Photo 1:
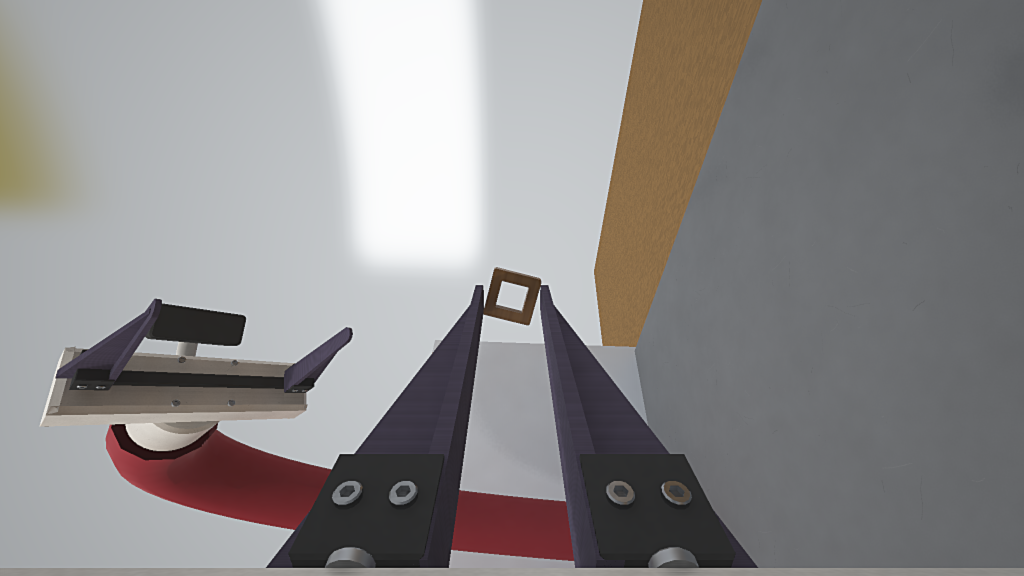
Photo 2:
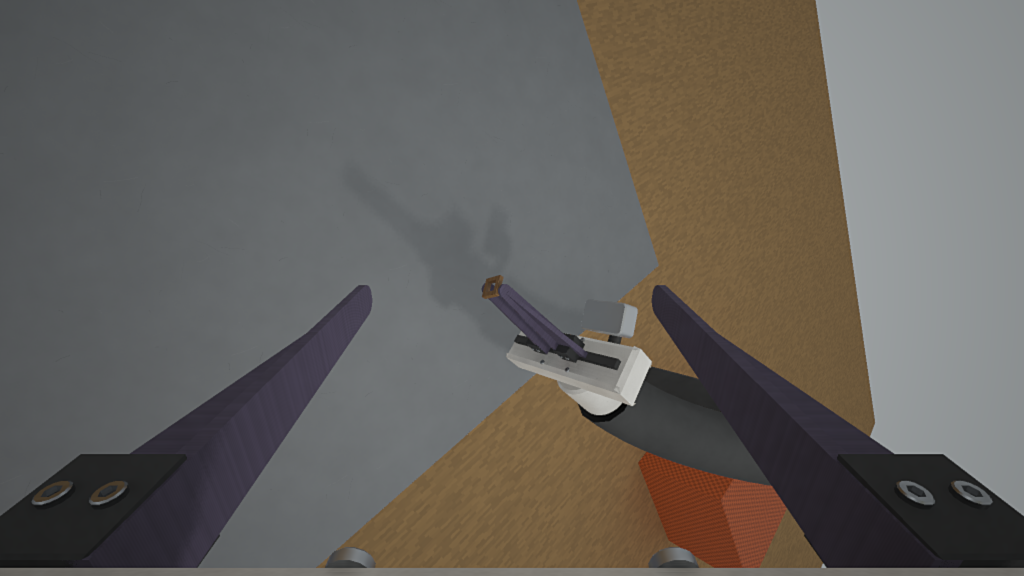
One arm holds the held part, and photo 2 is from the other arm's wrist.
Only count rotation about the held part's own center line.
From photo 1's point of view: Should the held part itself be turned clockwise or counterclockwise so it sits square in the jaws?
counterclockwise
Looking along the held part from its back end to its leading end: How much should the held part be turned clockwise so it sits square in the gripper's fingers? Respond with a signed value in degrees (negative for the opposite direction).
-15
